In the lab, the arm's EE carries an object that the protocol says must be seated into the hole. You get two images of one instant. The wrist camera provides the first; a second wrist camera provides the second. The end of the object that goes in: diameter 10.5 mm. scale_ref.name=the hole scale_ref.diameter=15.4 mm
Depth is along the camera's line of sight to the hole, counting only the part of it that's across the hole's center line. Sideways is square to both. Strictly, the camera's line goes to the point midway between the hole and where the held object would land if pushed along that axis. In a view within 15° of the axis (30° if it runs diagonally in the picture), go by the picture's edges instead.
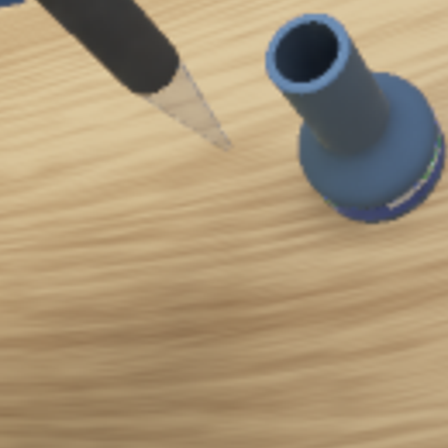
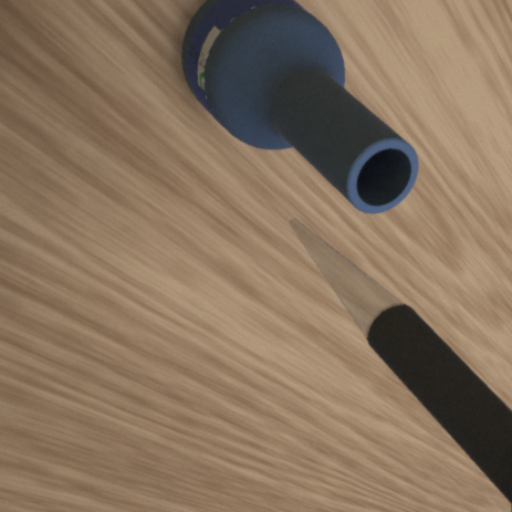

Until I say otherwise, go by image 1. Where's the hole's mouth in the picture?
[306, 51]
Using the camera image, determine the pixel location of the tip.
[227, 147]
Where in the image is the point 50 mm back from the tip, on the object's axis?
[118, 33]
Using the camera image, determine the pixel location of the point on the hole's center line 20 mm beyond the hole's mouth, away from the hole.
[275, 8]
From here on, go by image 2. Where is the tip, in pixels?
[293, 222]
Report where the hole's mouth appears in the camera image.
[384, 177]
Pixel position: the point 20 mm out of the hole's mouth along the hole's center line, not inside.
[431, 221]
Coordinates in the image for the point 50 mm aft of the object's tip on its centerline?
[427, 365]
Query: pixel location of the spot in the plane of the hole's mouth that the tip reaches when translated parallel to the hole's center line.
[275, 203]
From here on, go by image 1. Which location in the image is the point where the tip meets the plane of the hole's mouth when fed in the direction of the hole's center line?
[241, 161]
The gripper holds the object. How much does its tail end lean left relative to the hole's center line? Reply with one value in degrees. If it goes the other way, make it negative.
-1
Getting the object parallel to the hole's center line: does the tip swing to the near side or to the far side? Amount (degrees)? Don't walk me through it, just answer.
near side, 1°
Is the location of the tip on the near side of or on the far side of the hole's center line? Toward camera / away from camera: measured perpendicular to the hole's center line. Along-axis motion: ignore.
near side
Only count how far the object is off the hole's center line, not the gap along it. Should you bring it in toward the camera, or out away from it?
Out away from it
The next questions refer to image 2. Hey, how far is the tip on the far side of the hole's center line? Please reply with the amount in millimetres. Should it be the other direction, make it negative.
-17.7
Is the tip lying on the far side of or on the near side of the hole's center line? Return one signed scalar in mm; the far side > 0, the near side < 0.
-17.7
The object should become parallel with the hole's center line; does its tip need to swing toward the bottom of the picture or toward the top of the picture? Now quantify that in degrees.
0°
